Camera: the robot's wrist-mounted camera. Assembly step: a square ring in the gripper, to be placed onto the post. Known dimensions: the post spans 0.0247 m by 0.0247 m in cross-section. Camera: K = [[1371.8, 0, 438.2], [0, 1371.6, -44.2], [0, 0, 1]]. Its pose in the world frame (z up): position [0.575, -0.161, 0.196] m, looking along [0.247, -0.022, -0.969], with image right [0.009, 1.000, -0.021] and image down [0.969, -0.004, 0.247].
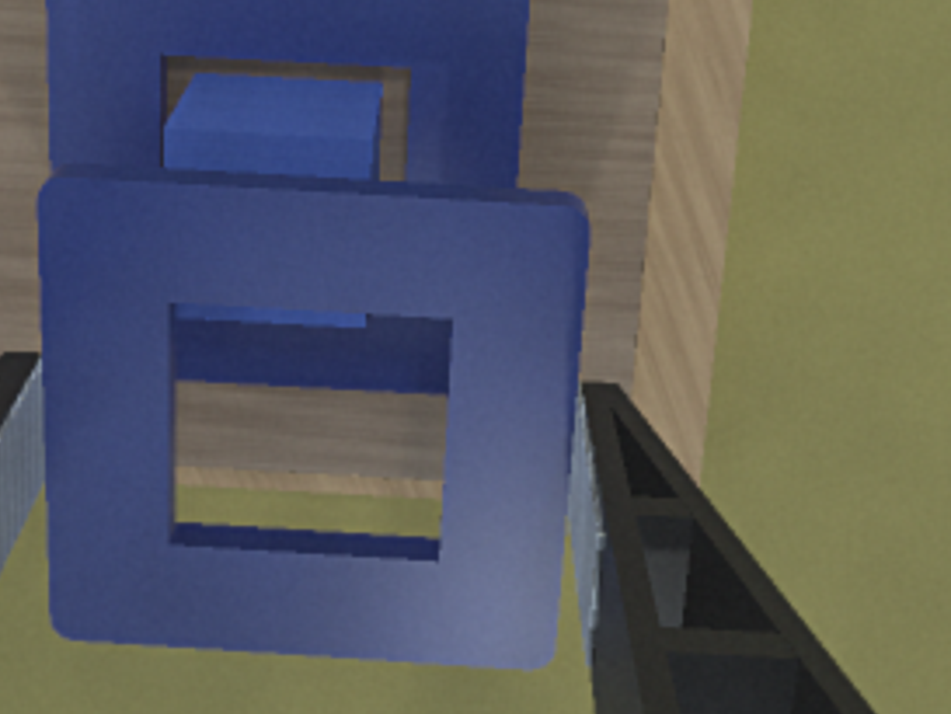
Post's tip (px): [266, 229]
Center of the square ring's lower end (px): [311, 414]
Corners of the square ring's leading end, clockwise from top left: [47, 160], [590, 191], [551, 645], [60, 614]
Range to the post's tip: 16.9 cm
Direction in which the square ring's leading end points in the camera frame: [0.03, -0.26, 0.96]
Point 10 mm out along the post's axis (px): [253, 268]
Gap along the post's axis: 7.1 mm
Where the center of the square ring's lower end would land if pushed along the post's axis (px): [317, 381]
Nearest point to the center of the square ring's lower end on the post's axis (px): [257, 256]

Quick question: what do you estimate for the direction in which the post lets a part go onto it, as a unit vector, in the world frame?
[0.00, 0.00, -1.00]

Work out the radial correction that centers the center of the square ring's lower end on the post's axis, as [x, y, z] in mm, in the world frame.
[-20.4, -5.6, 0.0]

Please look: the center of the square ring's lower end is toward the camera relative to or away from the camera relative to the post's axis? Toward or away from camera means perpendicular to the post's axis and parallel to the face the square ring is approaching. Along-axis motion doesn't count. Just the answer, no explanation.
Away

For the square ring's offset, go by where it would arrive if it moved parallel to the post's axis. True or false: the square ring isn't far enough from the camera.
False

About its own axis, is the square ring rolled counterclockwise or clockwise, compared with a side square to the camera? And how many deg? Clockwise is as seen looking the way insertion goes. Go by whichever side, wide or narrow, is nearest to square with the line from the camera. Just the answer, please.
9° counterclockwise

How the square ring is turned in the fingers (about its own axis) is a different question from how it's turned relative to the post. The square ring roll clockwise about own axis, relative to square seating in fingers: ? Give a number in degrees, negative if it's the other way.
0

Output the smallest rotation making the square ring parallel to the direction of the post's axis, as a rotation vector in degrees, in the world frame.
[-1, -1, 0]

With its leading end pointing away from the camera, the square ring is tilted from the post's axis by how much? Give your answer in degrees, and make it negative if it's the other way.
-1
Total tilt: 1°
